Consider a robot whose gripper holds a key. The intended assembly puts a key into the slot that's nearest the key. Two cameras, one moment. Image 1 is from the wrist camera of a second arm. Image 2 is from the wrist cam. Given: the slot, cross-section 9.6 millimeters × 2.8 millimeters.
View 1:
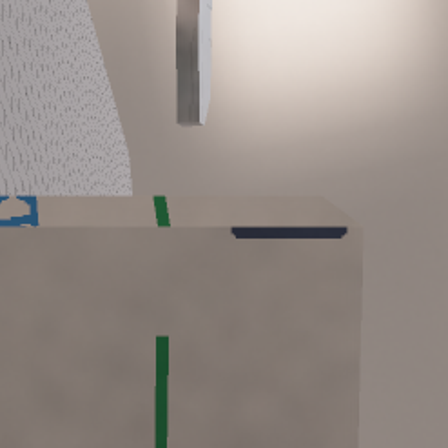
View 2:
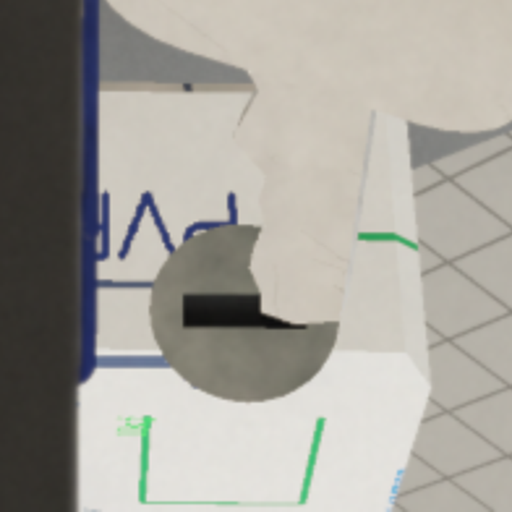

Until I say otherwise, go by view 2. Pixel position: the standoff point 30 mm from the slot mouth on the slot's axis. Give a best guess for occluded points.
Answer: (269, 126)
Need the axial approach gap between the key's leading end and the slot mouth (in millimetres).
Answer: 11.9
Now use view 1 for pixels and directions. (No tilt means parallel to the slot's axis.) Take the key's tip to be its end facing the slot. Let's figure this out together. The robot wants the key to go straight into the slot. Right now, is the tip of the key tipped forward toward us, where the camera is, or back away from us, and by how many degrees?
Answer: Back away from us, 2 degrees.
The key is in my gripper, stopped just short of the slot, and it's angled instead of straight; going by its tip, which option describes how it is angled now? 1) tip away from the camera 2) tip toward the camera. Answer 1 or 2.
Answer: 1
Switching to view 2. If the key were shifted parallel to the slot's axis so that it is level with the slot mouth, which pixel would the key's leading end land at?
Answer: (272, 369)
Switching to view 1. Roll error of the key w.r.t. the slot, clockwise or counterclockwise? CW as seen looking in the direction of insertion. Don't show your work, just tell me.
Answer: Clockwise
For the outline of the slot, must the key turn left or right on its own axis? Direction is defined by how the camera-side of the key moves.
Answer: Right
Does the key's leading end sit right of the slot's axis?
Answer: Yes
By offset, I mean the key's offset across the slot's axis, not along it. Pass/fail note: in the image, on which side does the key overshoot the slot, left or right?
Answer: Right
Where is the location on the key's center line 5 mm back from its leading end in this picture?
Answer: (191, 69)
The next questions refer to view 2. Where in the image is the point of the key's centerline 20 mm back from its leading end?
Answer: (295, 175)
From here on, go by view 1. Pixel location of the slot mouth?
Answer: (141, 252)
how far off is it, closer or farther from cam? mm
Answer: farther, 2.7 mm
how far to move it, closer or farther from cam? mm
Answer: closer, 2.7 mm
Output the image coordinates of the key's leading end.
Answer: (190, 124)
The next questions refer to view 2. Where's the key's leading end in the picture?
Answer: (283, 305)
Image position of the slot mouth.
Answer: (244, 311)
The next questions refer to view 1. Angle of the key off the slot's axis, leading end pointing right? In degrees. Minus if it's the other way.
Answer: 0
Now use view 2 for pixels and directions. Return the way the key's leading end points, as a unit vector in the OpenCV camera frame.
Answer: [0.05, 0.61, 0.79]
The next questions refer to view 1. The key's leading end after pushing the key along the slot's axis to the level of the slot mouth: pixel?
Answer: (188, 254)
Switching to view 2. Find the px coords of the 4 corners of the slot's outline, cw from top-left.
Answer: (182, 294), (304, 295), (306, 329), (183, 327)
